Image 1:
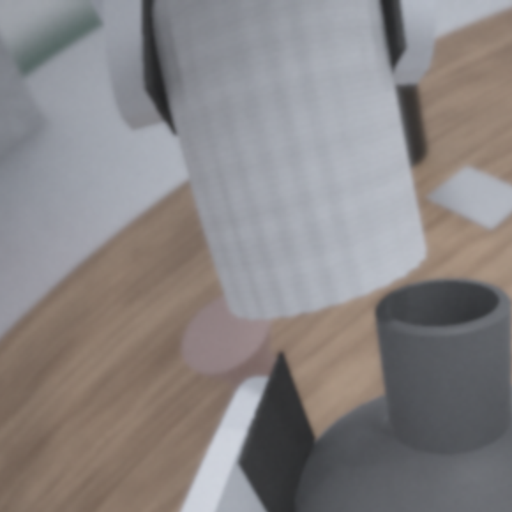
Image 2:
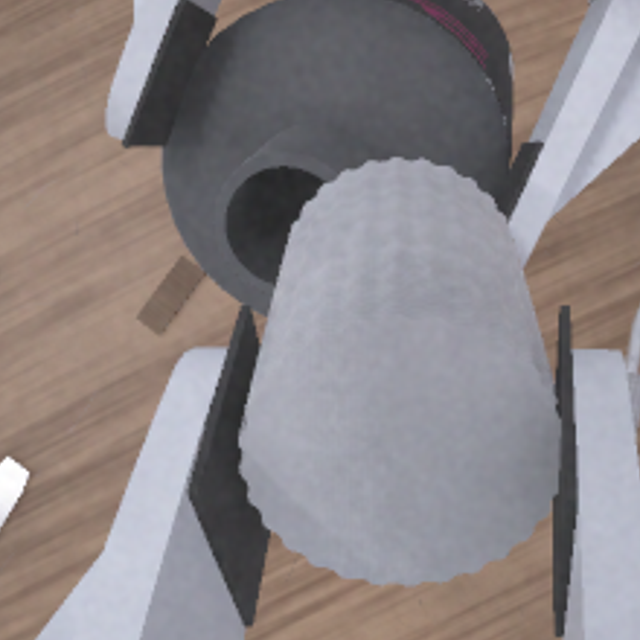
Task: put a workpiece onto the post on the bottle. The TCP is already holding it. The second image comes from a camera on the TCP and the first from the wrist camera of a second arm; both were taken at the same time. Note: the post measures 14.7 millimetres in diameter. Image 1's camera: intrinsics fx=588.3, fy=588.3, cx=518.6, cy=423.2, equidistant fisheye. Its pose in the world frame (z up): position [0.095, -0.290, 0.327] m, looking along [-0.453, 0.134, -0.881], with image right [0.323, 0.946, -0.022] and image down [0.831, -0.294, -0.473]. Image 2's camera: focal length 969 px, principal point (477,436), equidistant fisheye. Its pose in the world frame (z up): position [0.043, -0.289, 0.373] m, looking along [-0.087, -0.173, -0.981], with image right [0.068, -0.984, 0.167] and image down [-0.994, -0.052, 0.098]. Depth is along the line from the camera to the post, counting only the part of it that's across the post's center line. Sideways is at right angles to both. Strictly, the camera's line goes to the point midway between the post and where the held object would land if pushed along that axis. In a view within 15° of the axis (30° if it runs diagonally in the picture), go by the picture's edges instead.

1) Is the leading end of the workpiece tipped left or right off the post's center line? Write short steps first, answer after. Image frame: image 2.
Leading end at (400,268)
30 mm back along its center line: (403,459)
If it were straight, that would be at (347,427)
The difference has a component of 65.3 px right
At about 15.7 px/mm, that's 65.3 / 15.7 = 4.2 mm
Its back end leans asin(4.2 / 30) = 8° that way, so its leading end points left
So: Left
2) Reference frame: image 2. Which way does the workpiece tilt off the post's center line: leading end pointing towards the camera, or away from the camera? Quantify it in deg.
Towards, 1°
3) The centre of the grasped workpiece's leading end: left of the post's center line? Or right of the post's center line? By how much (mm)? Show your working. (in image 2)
Leading end at (400,268), post at (285,227)
Gap along the axis ≈ 4.4 mm
Pushed straight on, it lands at (406,252)
Its miss has a component of 117.9 px right
Scale that way ≈ 10.49 px/mm
Offset = 117.9 / 10.49 = 11.2 mm
So: Right, 11.2 mm
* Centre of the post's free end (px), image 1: (442,301)
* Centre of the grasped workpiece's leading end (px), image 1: (326,274)
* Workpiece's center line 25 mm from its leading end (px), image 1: (270,35)
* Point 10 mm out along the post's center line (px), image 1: (437,210)
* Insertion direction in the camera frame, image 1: [-0.01, 0.81, 0.58]
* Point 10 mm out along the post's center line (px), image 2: (260,261)
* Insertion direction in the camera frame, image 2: [0.04, -0.49, 0.87]
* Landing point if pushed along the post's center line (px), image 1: (332,313)
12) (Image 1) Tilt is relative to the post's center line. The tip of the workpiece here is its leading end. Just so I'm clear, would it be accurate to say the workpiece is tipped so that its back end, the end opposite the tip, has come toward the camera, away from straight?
No
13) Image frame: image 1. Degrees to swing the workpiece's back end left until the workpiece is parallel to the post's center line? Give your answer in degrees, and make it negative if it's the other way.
-7
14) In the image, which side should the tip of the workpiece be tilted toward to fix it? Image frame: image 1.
Left
